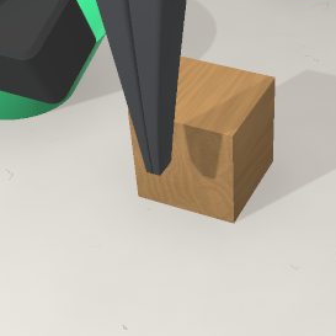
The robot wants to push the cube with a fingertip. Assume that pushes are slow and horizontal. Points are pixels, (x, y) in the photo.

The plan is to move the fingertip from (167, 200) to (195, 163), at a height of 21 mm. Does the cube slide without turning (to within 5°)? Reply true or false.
true
